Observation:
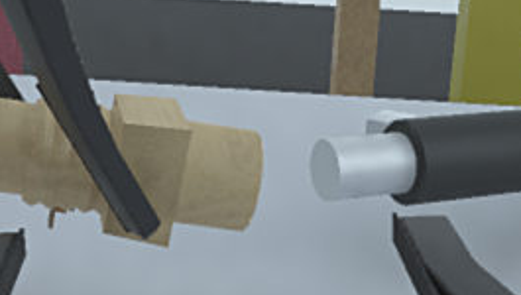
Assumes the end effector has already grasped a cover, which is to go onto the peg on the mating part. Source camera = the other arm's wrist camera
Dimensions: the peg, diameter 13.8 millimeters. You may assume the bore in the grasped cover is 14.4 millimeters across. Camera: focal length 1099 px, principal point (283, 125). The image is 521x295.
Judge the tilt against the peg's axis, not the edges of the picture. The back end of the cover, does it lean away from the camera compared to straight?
Yes

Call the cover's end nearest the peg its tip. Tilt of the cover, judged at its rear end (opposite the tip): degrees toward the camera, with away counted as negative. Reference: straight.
-10°

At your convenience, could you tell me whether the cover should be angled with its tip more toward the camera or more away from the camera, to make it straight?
Away

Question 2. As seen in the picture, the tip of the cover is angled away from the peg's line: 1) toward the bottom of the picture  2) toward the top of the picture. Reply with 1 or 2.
1

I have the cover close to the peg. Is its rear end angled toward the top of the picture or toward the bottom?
Top

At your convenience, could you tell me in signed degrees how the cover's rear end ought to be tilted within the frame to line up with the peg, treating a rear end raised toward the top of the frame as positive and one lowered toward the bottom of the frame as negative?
-14°

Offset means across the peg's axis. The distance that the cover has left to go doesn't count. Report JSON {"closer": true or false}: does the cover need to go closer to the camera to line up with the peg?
{"closer": false}

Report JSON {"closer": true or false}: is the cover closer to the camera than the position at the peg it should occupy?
{"closer": true}
